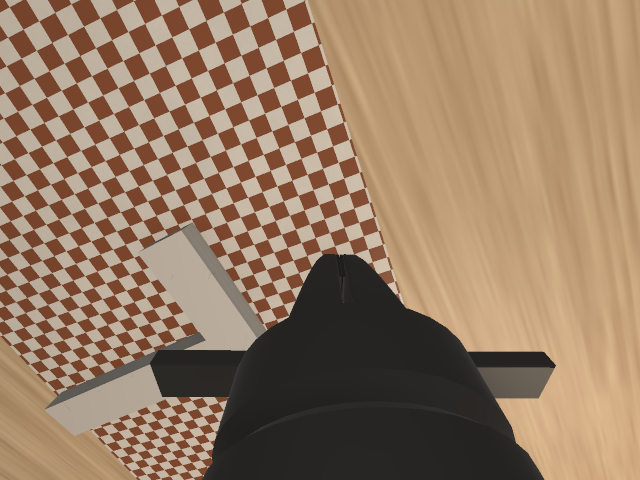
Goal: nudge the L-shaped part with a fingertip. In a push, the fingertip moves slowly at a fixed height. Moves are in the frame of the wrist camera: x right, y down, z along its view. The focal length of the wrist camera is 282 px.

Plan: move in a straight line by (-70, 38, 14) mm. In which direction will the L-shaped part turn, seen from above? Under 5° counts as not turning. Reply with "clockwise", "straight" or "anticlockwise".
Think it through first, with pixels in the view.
The push goes from (338, 266) to (215, 329).
In the view, it goes mostly left.
The center of mass is at (168, 352).
The push's line passes through the center of mass.
Pushing left, through the center of mass, slides it with almost no turn.
Answer: straight
